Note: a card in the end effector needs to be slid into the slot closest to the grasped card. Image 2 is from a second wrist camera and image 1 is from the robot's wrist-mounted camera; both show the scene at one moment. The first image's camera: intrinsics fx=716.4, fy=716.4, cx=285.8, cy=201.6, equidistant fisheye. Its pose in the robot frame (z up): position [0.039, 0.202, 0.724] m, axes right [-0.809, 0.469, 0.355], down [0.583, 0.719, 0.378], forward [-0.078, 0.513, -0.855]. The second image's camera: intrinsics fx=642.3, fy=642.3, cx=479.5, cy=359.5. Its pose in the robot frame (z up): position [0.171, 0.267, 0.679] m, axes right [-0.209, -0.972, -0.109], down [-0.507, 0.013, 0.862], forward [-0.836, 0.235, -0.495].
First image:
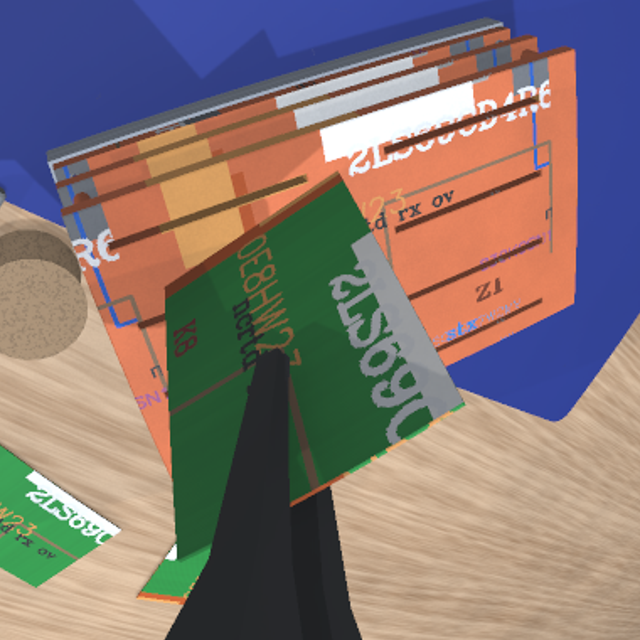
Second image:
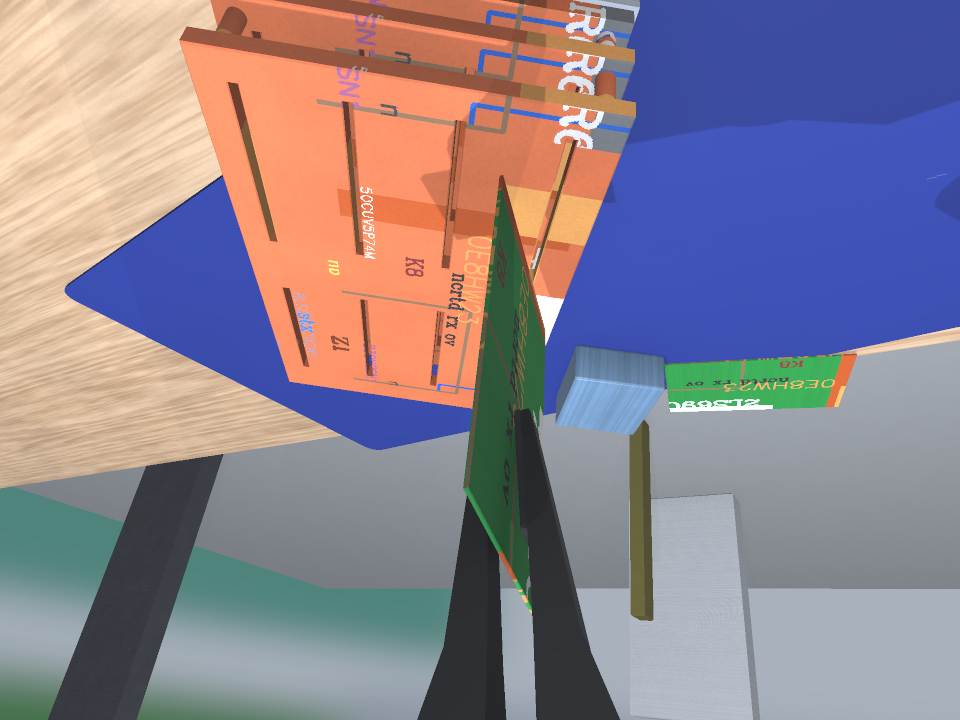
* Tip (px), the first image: (249, 231)
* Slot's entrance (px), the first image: (210, 211)
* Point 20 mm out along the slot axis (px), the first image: (232, 245)
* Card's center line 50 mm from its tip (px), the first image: (279, 353)
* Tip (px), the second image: (525, 261)
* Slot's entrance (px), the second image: (547, 221)
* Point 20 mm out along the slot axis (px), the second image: (543, 281)
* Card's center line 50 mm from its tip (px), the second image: (516, 408)
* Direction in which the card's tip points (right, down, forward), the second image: [0.08, -0.74, 0.66]
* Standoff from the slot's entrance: 9.0 mm
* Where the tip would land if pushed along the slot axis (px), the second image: (527, 235)
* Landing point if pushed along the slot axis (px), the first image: (238, 217)
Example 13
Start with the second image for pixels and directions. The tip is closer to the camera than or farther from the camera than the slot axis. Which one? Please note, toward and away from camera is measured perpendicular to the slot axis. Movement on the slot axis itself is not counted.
Farther
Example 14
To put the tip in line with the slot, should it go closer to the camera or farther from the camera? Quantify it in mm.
Closer, 6.4 mm
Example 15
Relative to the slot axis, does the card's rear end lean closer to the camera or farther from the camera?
Closer
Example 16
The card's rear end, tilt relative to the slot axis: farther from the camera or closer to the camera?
Closer
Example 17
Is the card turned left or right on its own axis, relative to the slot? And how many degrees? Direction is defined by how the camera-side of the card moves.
Left, 23 degrees
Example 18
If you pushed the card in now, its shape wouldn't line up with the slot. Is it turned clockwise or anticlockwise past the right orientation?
It's turned anticlockwise past it.
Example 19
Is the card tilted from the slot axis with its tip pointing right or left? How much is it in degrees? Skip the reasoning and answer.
Left, 1 degree
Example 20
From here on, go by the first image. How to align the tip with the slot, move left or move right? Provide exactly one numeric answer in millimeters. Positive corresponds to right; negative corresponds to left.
-7.7
